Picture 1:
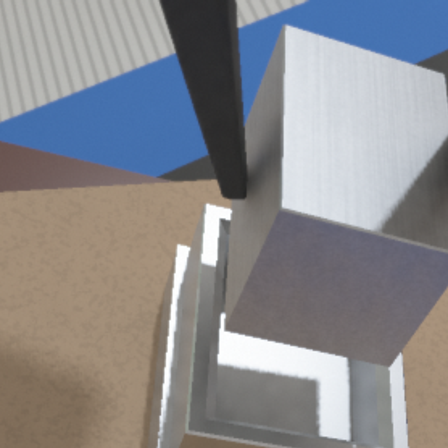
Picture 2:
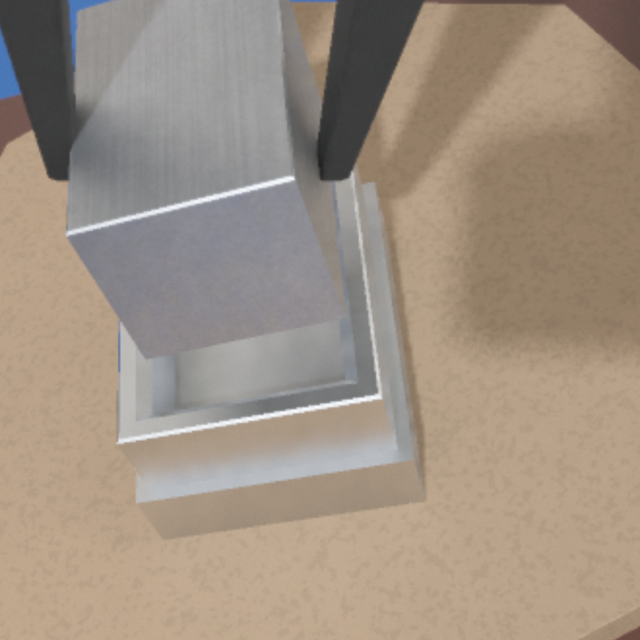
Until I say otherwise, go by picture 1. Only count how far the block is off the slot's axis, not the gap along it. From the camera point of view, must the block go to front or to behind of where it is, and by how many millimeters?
To front, 1.5 mm
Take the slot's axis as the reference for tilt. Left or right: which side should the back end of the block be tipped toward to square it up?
Left
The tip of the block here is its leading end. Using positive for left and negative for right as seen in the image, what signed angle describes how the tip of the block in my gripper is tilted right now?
2°
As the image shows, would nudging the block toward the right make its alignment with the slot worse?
No
